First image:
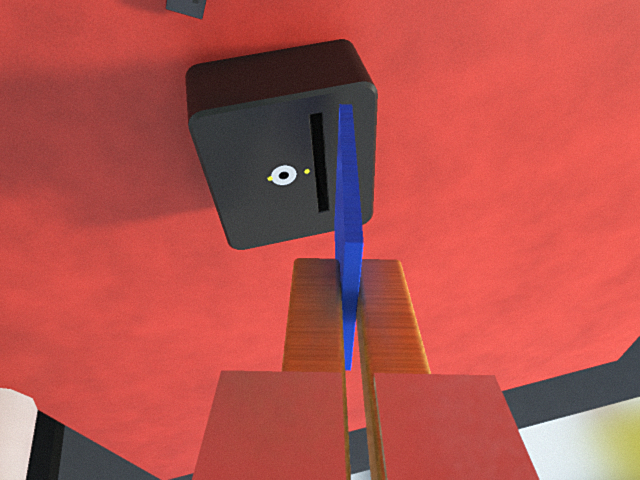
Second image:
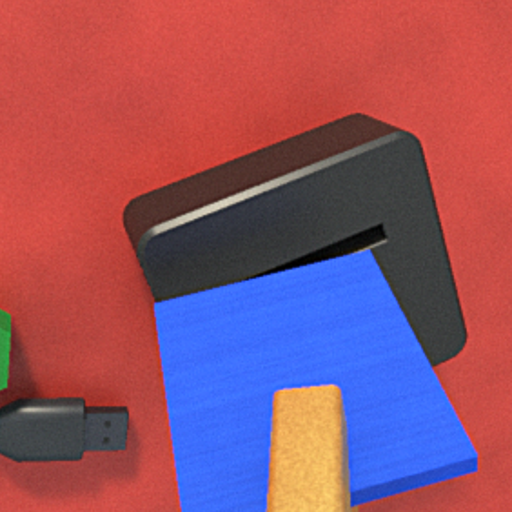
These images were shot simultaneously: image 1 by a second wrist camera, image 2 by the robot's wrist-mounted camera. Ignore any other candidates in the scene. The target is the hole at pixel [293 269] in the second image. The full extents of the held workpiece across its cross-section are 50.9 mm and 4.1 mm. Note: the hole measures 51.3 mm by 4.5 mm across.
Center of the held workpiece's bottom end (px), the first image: (342, 169)
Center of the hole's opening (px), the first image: (320, 168)
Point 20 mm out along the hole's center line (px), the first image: (331, 203)
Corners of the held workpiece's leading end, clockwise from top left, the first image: (339, 103), (352, 104), (344, 223), (334, 223)
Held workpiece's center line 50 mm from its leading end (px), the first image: (346, 268)
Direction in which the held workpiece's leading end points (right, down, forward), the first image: [0.01, -0.67, 0.74]
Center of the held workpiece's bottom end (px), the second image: (264, 283)
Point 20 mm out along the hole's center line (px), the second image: (319, 296)
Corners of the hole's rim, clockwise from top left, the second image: (195, 301), (382, 223), (387, 239), (201, 317)
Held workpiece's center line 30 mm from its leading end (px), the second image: (291, 365)
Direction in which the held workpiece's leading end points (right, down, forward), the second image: [-0.23, -0.57, 0.79]
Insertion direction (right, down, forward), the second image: [-0.32, -0.34, 0.89]
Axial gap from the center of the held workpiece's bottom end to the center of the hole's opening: 14.0 mm
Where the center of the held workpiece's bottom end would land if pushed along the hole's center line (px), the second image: (249, 264)
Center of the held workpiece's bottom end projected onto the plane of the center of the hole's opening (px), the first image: (333, 145)

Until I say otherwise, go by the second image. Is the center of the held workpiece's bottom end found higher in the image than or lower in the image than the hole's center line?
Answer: Higher

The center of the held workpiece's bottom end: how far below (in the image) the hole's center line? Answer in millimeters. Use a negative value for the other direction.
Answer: -2.6

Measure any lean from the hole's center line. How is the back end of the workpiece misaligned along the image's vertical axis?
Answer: Tilted down

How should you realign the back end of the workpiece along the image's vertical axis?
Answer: Tilt it up

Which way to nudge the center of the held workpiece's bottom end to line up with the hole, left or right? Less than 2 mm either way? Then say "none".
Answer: Right

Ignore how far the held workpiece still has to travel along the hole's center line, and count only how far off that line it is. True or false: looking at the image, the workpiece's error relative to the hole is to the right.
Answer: False

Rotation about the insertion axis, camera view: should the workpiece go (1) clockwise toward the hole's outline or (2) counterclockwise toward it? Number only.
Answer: 2

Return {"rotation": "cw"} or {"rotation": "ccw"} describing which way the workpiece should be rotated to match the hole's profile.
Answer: {"rotation": "ccw"}

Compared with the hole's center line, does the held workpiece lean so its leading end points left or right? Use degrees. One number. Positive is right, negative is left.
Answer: 5

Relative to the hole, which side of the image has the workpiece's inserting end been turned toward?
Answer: Right

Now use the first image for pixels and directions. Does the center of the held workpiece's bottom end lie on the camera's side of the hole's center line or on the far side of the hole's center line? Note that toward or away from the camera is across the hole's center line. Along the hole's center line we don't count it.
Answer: Camera's side
